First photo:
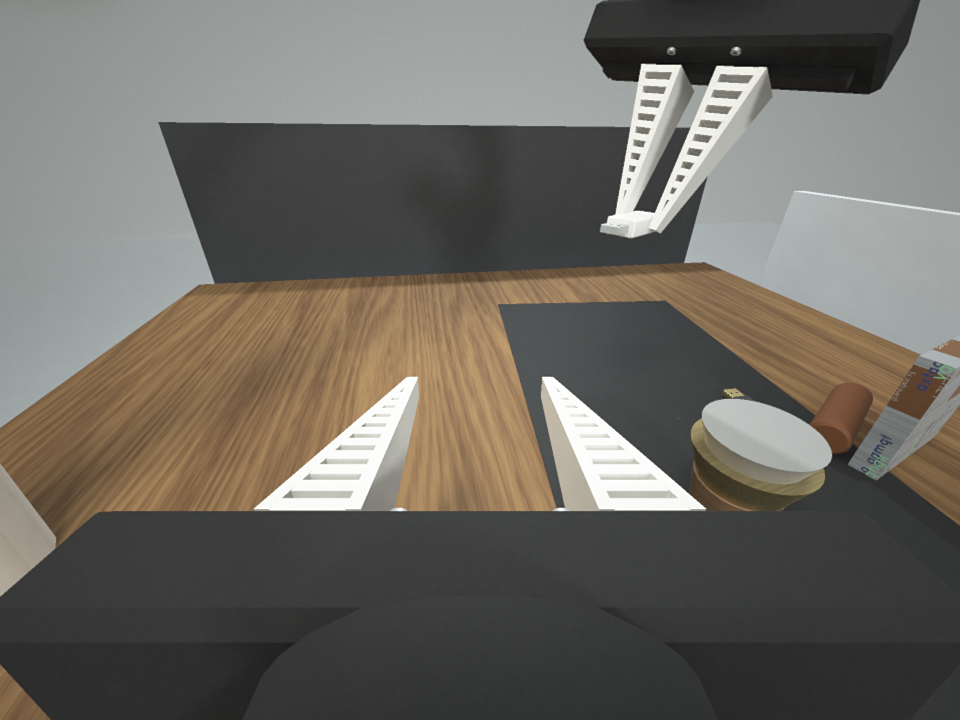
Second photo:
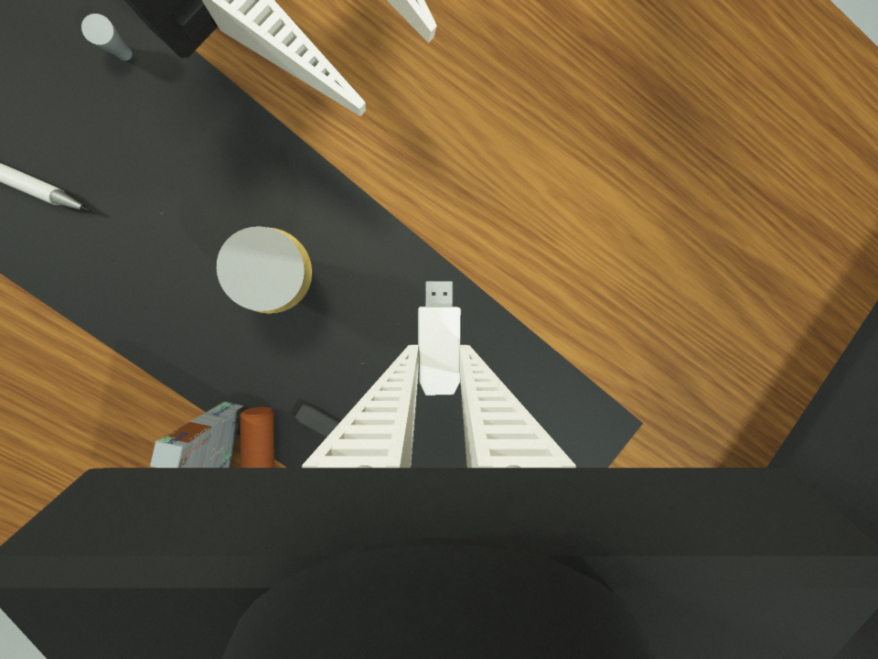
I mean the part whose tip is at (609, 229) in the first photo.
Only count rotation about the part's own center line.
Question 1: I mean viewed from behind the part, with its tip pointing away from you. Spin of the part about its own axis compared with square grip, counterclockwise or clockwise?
clockwise
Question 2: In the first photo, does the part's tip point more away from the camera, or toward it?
toward
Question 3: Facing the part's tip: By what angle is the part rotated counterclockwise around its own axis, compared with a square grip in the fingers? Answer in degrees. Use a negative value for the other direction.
6
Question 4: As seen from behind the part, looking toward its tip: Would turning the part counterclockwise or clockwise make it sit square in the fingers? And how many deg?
counterclockwise, 6 degrees
